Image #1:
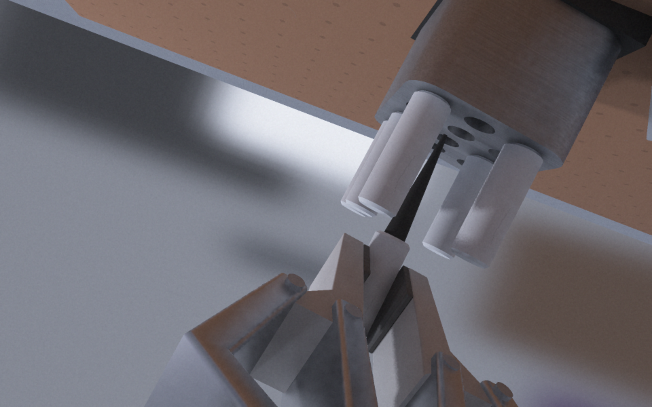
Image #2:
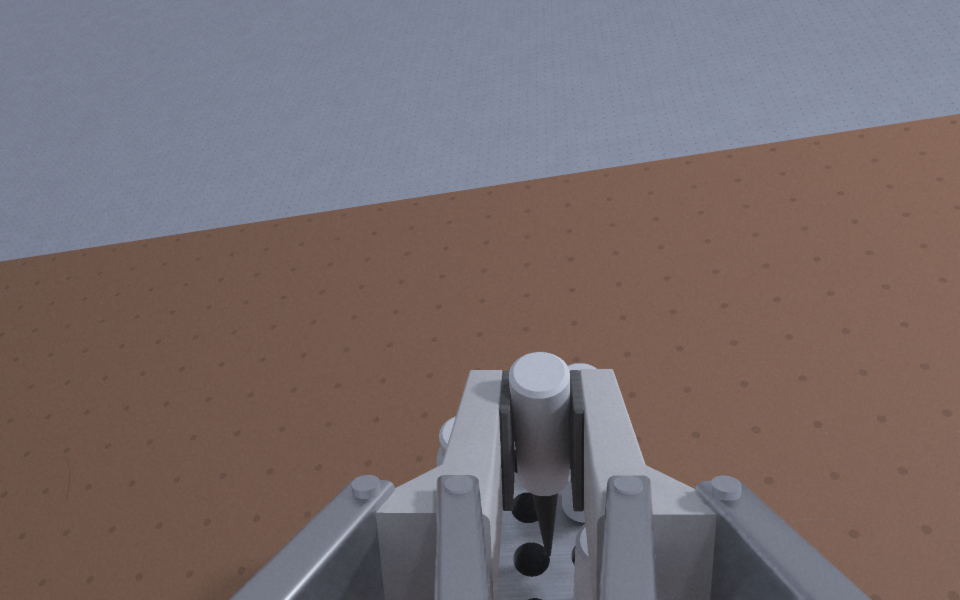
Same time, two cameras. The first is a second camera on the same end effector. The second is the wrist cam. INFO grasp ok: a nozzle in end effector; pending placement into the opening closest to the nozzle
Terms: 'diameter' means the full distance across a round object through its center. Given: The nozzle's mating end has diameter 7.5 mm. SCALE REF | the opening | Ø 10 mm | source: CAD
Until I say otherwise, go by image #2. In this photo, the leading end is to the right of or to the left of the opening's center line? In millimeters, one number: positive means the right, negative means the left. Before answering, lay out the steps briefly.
Leading end at [548, 554], opening at [531, 559]
Gap along the axis ≈ 3.2 mm
Pushed straight in, it lands at [548, 560]
Its miss has a component of 16.8 px to the right
Scale that way ≈ 3.68 px/mm
Offset = 16.8 / 3.68 = 4.6 mm
Final answer: 4.6

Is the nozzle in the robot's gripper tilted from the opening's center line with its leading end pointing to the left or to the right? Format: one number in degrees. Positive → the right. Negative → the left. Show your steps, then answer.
Leading end at [548, 554]
50 mm back along its center line: [542, 444]
If it were straight, that would be at [547, 444]
The difference has a component of 4.6 px to the left
At about 4.47 px/mm, that's 4.6 / 4.47 = 1.0 mm
Its back end leans asin(1.0 / 50) = 1° that way, so its leading end points to the right
Final answer: 1
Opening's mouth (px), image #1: [461, 133]
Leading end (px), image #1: [445, 135]
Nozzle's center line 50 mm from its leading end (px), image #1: [377, 271]
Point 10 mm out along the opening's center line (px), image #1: [447, 159]
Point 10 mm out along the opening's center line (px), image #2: [530, 540]
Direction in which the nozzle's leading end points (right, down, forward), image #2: [0.09, 0.73, 0.68]
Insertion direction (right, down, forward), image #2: [0.07, 0.73, 0.68]
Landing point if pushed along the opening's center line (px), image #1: [449, 126]

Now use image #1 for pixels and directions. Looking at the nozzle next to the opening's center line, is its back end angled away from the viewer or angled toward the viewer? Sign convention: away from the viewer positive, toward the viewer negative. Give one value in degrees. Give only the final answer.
0
